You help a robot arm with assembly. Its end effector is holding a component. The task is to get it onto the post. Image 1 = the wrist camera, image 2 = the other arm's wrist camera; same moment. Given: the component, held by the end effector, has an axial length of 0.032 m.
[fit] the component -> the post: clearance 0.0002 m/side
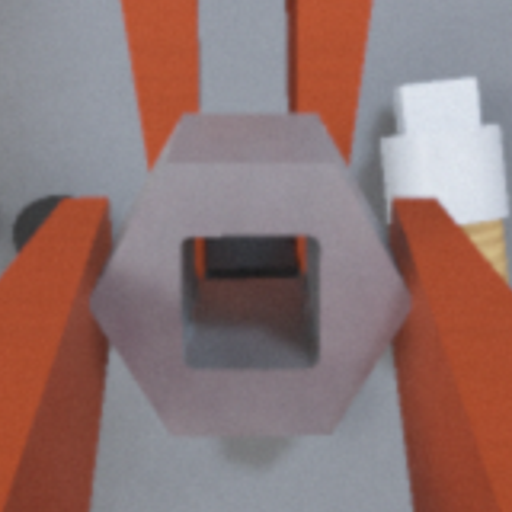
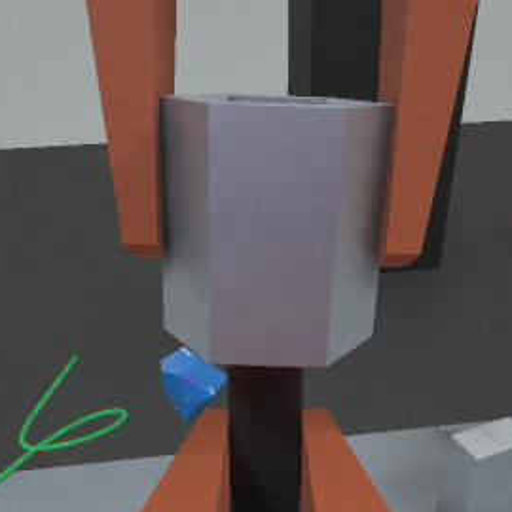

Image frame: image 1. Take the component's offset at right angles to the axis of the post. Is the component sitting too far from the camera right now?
No

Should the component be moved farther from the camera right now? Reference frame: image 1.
Yes

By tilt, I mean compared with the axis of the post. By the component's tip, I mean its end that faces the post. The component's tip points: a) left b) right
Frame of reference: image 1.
b
